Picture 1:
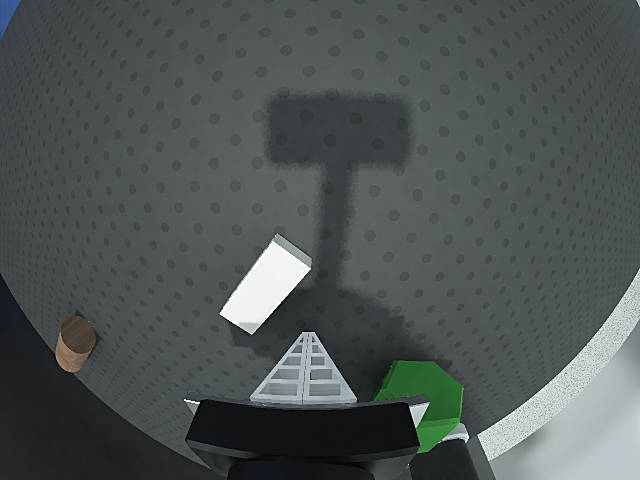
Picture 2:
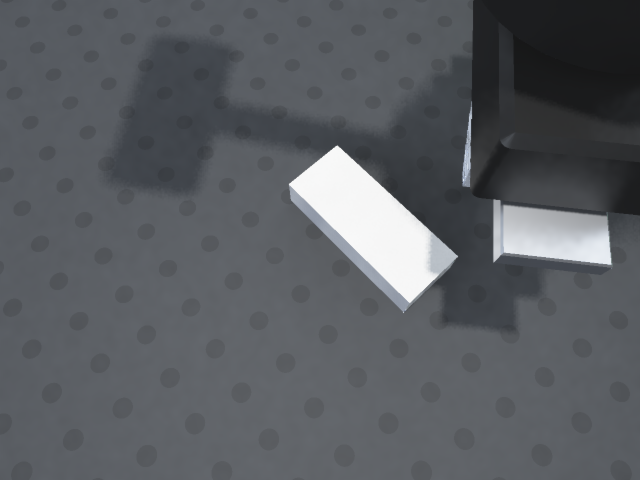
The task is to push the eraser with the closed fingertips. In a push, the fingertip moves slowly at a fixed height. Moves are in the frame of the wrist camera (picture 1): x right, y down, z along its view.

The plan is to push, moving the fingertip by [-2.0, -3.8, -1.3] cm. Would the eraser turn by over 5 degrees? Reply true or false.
true
